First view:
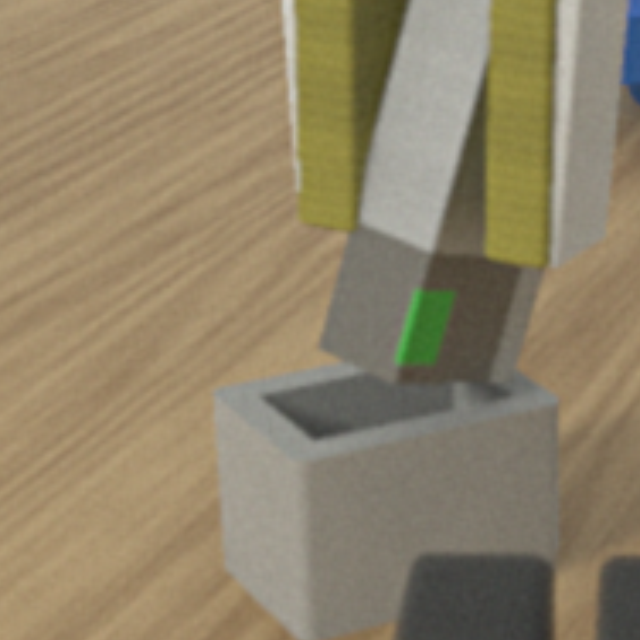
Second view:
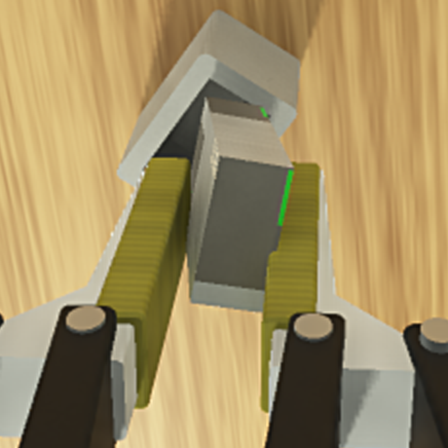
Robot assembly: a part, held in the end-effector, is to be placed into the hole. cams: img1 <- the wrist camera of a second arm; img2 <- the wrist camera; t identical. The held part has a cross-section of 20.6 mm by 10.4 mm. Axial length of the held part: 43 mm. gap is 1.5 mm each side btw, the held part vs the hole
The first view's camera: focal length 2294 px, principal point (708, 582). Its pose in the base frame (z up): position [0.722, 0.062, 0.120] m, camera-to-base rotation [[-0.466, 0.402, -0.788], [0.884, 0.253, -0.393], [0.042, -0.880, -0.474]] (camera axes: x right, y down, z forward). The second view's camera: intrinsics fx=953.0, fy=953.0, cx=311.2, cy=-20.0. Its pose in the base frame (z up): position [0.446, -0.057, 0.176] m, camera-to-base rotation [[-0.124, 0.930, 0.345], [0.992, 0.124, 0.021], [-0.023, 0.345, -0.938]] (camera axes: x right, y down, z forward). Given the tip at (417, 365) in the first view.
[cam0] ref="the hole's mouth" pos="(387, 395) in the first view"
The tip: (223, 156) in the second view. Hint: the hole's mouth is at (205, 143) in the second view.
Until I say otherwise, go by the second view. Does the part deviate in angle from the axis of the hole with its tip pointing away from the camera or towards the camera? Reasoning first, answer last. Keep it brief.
Tip at (223, 156)
30 mm back along its center line: (235, 206)
If it were straight, that would be at (201, 259)
The difference has a component of 52.1 px towards the camera
At about 5.6 px/mm, that's 52.1 / 5.6 = 9.3 mm
Its tail end leans asin(9.3 / 30) = 18° that way, so its tip points away from the camera
Answer: away
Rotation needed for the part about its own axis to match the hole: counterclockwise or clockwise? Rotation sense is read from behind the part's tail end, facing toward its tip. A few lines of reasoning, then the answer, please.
Across its tip, its midline runs from (194, 152) to (251, 161)
Matched to the hole, that would run from (199, 141) to (247, 171)
So it's rolled about 22° counterclockwise
Answer: clockwise
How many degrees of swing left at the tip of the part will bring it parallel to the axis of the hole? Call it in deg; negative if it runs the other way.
-6
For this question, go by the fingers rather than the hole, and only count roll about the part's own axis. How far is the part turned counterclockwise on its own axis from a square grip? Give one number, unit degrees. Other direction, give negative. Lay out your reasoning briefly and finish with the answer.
Across its tip, its midline runs from (194, 152) to (251, 161)
Square in the fingers, that would run from (194, 156) to (251, 156)
So it's rolled about 10° clockwise
Answer: -10
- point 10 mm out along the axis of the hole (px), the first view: (384, 308)
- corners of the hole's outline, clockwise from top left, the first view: (257, 395), (454, 353), (515, 396), (313, 441)
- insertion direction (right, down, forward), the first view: [-0.04, 0.88, 0.47]
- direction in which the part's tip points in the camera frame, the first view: [-0.30, 0.92, 0.27]
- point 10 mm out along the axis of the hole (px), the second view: (198, 172)
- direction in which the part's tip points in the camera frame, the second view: [-0.15, -0.07, 0.99]
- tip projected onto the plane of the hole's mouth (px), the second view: (225, 144)
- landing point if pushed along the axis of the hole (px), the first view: (418, 402)
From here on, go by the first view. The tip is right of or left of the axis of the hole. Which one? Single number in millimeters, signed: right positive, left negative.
3.2
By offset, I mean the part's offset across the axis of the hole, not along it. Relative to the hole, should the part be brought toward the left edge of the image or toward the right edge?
It should be brought toward the left edge.
